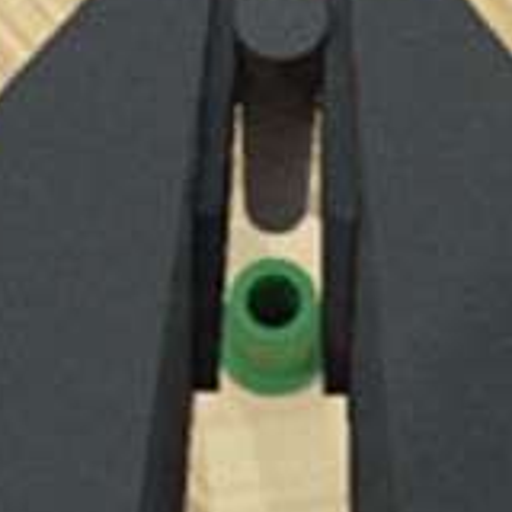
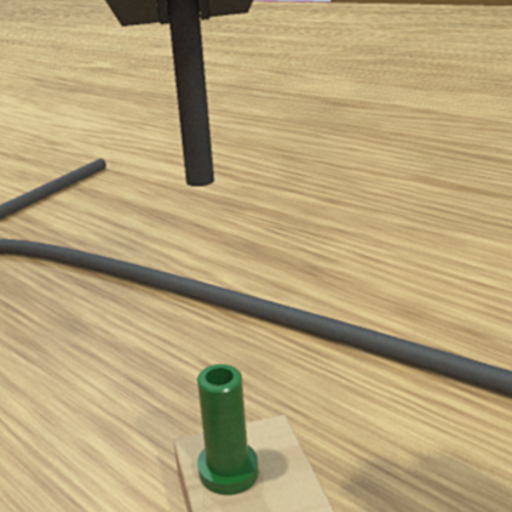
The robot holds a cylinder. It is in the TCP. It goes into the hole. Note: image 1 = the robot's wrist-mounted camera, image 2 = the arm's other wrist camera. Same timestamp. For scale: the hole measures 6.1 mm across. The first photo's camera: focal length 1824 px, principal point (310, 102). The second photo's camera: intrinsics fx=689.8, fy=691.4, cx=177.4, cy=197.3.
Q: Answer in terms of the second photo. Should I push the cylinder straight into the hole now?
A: Yes. It's lined up and straight, so push it straight in.

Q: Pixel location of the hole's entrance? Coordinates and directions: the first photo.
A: (273, 301)

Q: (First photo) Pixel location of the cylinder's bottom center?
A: (275, 203)

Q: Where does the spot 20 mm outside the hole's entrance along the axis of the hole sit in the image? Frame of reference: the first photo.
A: (274, 263)

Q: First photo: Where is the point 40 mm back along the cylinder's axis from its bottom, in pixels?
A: (279, 50)

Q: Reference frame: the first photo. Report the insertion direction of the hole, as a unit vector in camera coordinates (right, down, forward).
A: [-0.02, 0.28, 0.96]

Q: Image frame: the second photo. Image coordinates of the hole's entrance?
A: (219, 376)

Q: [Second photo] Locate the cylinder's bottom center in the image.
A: (200, 181)

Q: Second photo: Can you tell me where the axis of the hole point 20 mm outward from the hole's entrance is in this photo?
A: (211, 294)

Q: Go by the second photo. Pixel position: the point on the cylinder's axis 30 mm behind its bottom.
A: (184, 18)

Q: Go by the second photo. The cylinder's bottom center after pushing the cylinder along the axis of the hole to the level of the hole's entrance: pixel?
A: (219, 376)

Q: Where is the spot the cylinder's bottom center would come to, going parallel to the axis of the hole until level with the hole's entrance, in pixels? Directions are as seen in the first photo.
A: (273, 300)
